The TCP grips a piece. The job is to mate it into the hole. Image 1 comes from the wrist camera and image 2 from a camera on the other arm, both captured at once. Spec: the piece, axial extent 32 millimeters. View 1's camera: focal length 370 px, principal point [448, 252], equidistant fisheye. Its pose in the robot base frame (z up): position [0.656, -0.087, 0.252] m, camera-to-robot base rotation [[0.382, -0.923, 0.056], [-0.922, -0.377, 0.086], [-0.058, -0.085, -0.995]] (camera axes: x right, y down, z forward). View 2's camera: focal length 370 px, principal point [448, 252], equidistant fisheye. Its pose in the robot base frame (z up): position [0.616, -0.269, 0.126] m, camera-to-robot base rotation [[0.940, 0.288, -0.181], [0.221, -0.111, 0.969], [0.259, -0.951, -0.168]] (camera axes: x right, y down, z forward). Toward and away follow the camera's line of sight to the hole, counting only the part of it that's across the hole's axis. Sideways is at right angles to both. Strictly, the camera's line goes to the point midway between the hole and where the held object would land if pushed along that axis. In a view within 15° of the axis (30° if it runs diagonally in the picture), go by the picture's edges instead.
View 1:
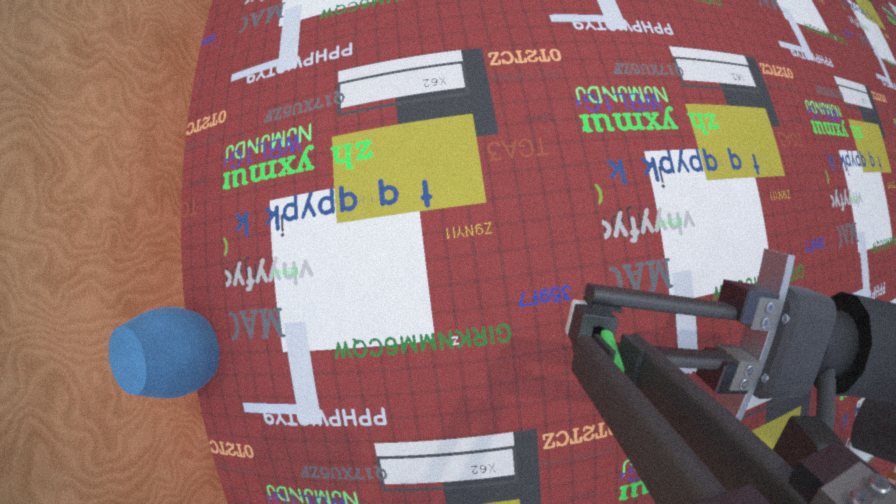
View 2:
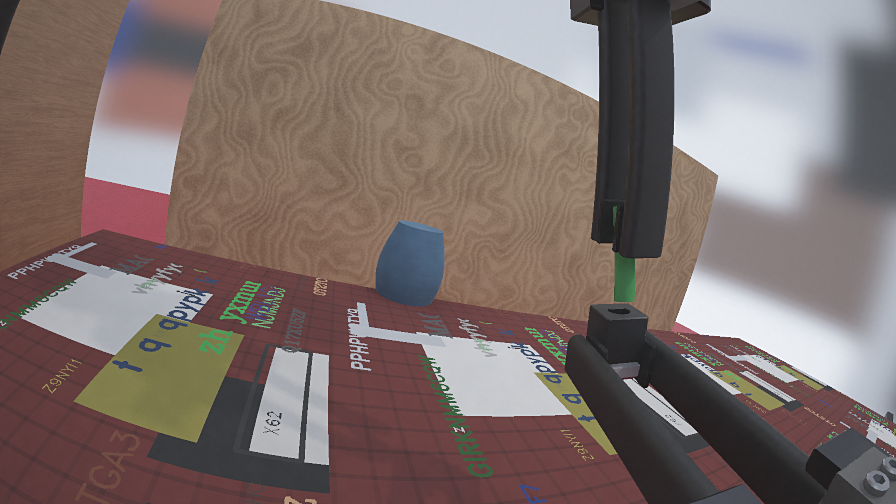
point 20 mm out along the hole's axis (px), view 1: [611, 354]
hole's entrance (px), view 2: [618, 310]
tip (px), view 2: [624, 301]
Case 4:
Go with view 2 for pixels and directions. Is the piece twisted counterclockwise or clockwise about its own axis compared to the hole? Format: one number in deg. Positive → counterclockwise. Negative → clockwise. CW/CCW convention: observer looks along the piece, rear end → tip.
3
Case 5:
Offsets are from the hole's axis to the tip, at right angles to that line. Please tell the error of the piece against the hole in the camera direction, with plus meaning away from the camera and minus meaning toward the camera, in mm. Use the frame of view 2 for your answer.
-2 mm
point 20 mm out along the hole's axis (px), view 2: [625, 253]
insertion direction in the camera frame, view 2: [-0.01, 0.99, 0.16]
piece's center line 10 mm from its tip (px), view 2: [624, 271]
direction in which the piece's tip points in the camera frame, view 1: [0.30, -0.13, 0.94]
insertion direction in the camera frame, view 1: [0.11, -0.16, 0.98]
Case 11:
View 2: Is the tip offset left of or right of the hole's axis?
right
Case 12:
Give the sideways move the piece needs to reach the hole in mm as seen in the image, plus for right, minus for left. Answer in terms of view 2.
-1 mm
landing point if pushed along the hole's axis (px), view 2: [622, 312]
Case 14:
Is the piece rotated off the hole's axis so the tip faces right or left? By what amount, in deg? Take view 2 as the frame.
right, 6°
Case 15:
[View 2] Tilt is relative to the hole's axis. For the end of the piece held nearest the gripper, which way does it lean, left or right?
left
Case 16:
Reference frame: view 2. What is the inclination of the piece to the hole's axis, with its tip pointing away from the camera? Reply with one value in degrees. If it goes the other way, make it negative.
-10
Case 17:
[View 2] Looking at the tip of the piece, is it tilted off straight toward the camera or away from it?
Toward
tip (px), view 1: [605, 338]
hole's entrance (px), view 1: [597, 335]
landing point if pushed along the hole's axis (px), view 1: [602, 334]
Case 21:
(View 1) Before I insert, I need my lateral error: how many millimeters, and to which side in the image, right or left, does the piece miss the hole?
2 mm, right
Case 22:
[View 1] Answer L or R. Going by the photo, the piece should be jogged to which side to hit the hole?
L
